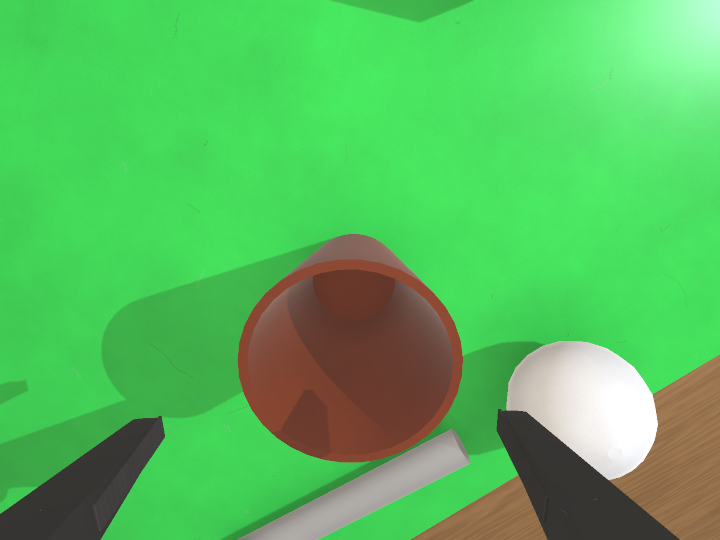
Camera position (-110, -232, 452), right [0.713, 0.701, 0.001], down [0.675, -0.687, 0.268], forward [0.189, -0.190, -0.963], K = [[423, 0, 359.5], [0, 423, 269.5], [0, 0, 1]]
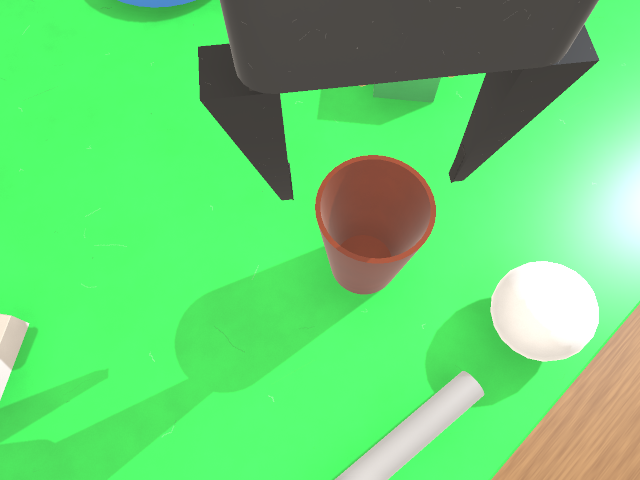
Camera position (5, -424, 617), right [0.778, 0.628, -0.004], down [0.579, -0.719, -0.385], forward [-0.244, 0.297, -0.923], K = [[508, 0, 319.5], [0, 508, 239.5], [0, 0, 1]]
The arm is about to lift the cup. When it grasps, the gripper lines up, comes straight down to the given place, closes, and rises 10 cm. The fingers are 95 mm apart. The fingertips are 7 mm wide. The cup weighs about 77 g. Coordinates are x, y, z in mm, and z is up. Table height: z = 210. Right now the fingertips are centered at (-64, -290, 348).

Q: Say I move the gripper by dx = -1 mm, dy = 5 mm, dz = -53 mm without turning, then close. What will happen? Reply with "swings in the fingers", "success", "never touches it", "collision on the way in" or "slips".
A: success
